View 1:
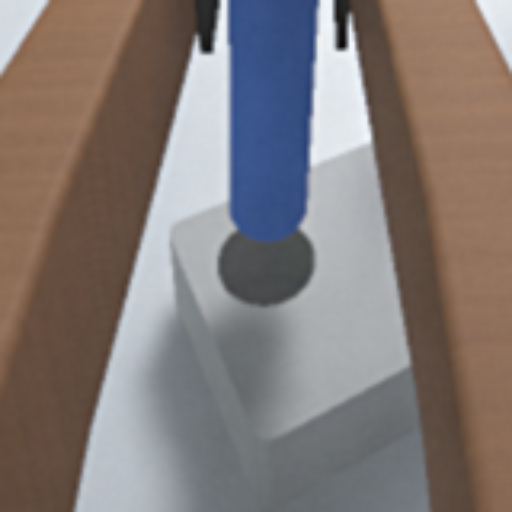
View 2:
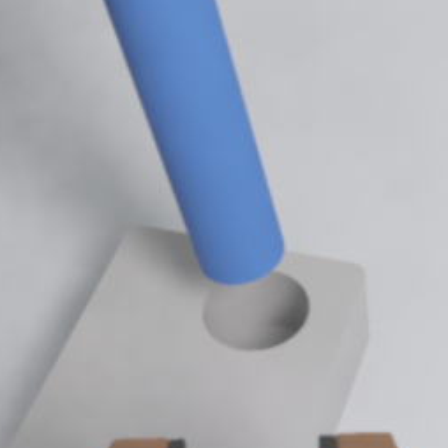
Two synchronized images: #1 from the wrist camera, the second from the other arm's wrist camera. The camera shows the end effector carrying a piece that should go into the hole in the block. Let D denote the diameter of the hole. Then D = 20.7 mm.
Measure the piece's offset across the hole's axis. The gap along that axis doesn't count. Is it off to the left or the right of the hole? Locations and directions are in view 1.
right
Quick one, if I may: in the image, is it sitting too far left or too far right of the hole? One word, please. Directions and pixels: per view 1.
right
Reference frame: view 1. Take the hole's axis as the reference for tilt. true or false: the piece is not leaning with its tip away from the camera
false
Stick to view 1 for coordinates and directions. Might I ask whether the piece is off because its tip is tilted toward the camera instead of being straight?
No
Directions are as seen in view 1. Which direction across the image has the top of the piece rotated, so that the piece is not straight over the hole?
Right
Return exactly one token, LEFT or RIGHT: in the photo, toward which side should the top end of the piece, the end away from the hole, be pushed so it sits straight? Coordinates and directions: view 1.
LEFT
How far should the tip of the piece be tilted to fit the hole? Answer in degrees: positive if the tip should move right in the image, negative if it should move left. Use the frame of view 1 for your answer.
+2°
